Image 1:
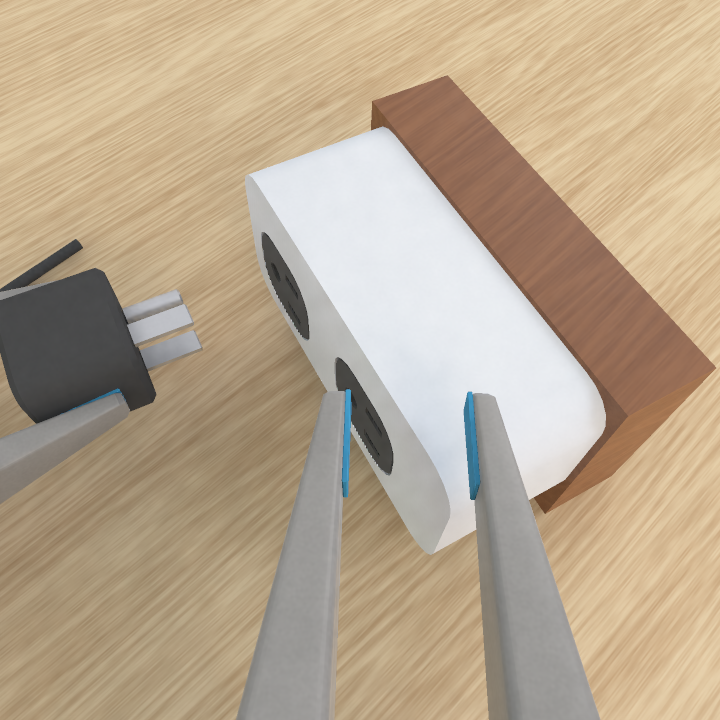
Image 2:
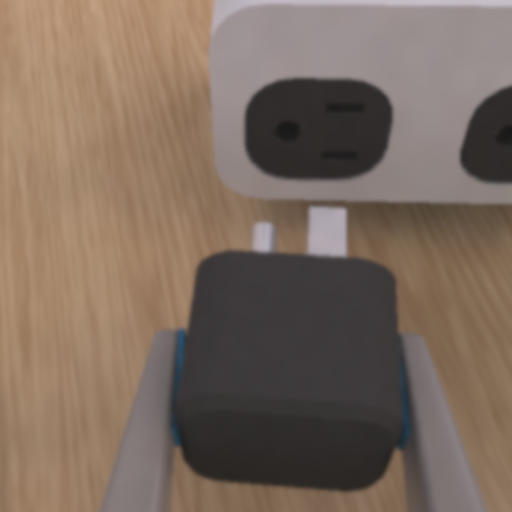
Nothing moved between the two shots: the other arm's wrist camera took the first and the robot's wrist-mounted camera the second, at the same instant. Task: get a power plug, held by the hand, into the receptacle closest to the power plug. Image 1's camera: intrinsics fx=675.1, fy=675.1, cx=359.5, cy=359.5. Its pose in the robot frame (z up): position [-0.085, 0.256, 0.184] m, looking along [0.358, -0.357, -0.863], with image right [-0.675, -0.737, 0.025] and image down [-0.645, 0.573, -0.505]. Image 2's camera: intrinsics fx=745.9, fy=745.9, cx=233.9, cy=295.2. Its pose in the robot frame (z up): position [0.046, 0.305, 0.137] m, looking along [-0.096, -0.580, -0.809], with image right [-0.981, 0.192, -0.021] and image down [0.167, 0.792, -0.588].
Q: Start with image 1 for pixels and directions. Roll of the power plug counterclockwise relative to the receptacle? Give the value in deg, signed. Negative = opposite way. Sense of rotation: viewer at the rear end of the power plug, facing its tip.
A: -1
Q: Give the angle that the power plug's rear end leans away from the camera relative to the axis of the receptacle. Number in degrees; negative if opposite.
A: +1
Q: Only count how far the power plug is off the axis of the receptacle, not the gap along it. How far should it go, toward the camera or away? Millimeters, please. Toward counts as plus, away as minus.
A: +2.4 mm
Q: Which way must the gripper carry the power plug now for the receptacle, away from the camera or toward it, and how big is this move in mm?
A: Toward the camera, 2.4 mm.
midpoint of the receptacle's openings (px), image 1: [284, 287]
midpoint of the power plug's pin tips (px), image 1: [188, 312]
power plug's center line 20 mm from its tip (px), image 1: [115, 340]
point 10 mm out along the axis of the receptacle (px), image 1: [251, 301]
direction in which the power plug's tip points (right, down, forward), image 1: [0.90, -0.37, 0.24]
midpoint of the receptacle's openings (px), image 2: [317, 133]
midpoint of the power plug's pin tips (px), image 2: [296, 230]
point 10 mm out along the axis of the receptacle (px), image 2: [317, 167]
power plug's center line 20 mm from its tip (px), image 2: [291, 320]
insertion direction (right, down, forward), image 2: [0.05, -0.81, 0.59]
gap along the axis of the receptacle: 26.7 mm
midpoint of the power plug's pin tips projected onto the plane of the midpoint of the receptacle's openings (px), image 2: [296, 132]
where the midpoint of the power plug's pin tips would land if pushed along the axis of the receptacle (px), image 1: [278, 276]
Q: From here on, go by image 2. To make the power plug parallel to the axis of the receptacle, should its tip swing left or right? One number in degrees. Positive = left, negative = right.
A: +2
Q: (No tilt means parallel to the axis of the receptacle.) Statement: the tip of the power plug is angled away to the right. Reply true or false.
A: true
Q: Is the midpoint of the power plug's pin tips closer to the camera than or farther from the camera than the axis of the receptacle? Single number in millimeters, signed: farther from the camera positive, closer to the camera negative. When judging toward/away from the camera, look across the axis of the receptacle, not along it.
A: -0.4
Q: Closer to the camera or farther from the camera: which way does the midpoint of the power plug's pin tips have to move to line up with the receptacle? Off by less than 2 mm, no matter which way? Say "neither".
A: neither
